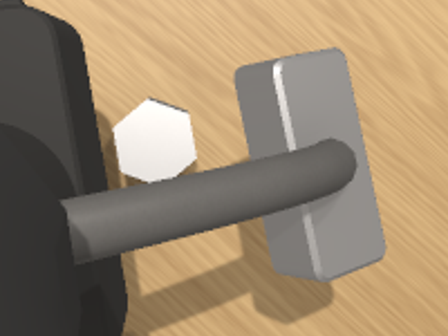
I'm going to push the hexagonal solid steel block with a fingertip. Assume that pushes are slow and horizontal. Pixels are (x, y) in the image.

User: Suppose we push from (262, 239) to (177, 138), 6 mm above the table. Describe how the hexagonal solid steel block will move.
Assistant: It slides, and turns counterclockwise by about 35° (seen from above).
